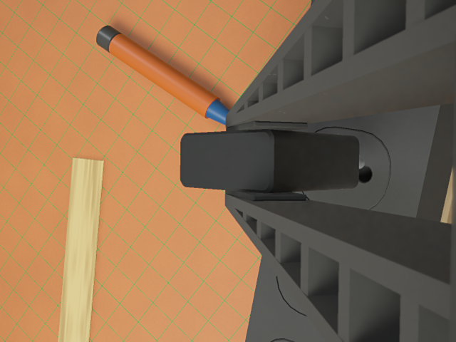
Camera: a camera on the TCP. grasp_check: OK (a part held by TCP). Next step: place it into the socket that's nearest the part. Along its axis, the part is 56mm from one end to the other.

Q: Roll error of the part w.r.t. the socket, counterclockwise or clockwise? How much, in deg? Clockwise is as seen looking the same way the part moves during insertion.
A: 9° counterclockwise
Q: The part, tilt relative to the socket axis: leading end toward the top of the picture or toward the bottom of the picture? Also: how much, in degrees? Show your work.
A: Leading end at [336, 162]
50 mm back along its center line: [234, 160]
If it were straight, that would be at [249, 147]
The difference has a component of 15.4 px toward the bottom of the picture
At about 3.52 px/mm, that's 15.4 / 3.52 = 4.4 mm
Its tail end leans asin(4.4 / 50) = 5° that way, so its leading end points toward the top of the picture
Answer: 5° up
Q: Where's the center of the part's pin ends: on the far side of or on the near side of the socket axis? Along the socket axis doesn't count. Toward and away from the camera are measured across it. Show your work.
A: Leading end at [336, 162], socket at [340, 169]
Gap along the axis ≈ 7.9 mm
Pushed straight in, it lands at [347, 163]
Its miss has a component of 5.4 px to the near side
Scale that way ≈ 2.44 px/mm
Offset = 5.4 / 2.44 = 2.2 mm
Answer: near side
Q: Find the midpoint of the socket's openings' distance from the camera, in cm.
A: 18.9 cm
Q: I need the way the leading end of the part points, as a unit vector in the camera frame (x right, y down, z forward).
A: [0.73, -0.01, 0.68]
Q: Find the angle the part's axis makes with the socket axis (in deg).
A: 7
